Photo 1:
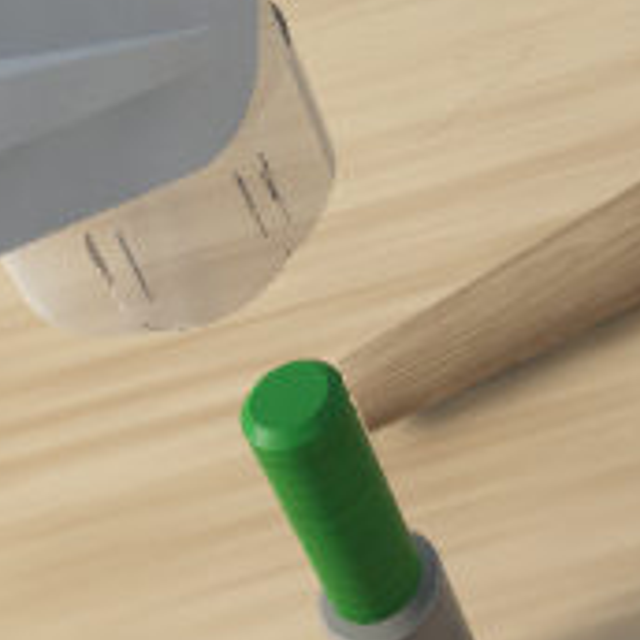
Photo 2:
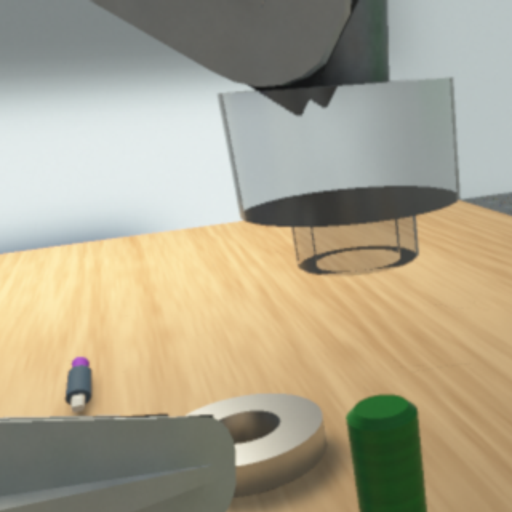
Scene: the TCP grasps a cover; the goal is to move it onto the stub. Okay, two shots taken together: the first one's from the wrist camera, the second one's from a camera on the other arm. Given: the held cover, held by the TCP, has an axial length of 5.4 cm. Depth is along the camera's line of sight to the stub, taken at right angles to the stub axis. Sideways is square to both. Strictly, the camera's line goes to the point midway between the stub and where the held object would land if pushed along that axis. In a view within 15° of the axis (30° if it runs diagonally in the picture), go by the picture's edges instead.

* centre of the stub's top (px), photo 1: (288, 395)
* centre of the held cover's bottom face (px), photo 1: (205, 258)
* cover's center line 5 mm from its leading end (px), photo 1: (189, 225)
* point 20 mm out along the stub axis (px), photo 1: (233, 278)
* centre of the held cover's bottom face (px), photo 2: (358, 259)
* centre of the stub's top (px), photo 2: (381, 405)
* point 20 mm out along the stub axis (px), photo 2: (367, 287)
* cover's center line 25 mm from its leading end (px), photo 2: (336, 79)
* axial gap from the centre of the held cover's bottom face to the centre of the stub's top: 24.1 mm
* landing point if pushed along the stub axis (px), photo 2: (376, 402)
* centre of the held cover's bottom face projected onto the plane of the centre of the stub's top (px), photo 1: (274, 401)
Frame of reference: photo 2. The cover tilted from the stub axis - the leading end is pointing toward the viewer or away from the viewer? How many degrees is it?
0°
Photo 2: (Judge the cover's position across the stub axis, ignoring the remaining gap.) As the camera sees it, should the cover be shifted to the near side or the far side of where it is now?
the near side
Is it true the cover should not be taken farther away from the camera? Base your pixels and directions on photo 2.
Yes
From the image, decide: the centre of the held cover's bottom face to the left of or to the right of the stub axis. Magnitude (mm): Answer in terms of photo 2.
left, 0.8 mm
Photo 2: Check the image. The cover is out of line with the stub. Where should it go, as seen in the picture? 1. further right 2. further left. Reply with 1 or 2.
1
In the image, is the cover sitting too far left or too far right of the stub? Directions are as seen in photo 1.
Left
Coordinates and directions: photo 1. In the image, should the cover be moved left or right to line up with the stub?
Right
